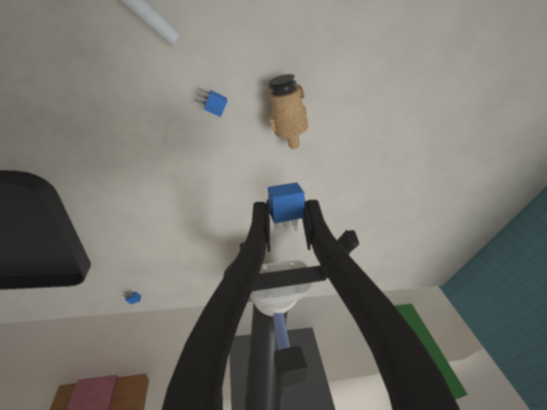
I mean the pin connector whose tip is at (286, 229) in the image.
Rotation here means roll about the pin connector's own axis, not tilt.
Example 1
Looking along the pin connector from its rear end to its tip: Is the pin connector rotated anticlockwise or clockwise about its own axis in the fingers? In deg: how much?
anticlockwise, 13°
